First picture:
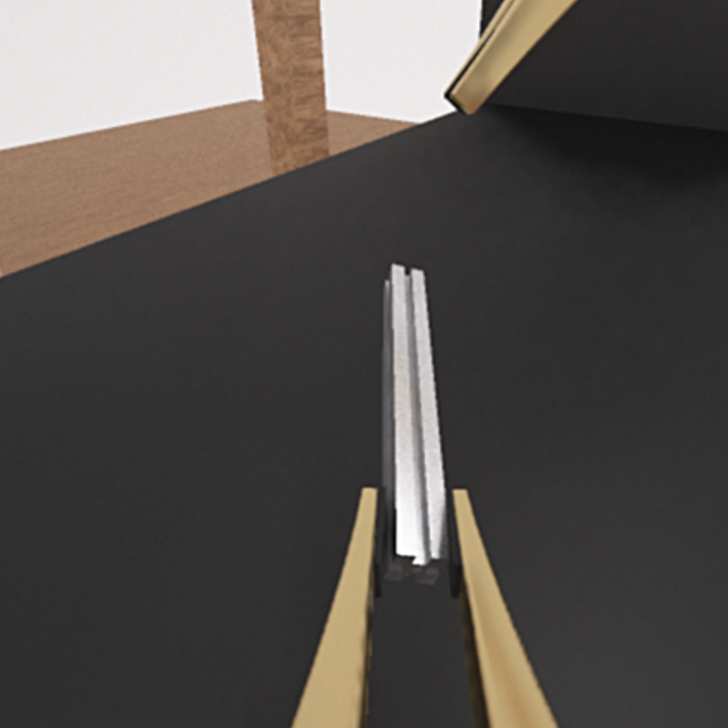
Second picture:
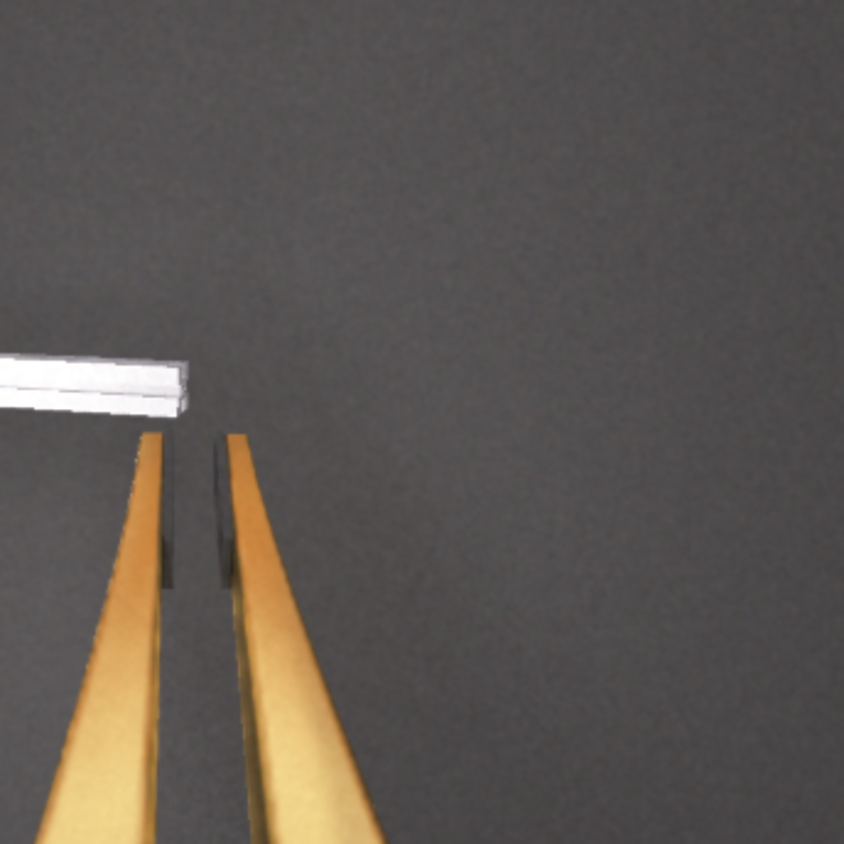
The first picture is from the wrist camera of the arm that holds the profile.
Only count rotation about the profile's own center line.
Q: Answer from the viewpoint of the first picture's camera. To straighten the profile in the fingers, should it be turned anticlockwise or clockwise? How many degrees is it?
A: 16 degrees anticlockwise

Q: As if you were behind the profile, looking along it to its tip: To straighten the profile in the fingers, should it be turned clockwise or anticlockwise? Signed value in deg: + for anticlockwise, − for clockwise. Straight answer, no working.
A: 16

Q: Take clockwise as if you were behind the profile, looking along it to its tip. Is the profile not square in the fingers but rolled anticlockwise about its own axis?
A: No

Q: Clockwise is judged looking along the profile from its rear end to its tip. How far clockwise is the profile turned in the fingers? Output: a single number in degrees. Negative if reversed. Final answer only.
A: 16
